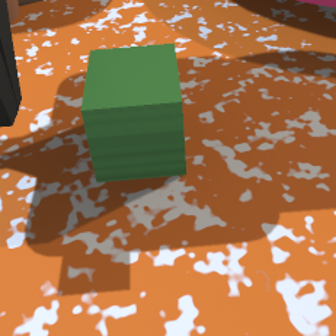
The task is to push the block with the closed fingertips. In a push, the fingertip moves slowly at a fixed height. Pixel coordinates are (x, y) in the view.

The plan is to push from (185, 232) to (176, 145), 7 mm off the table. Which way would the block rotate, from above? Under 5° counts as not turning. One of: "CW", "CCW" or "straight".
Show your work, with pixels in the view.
In the view, it goes mostly up.
The center of mass is at (136, 110). Projected to the push's height, it's at (139, 129).
The push's line passes right of the center of mass.
Pushing up, right of the center of mass, turns it counterclockwise.
Answer: CCW
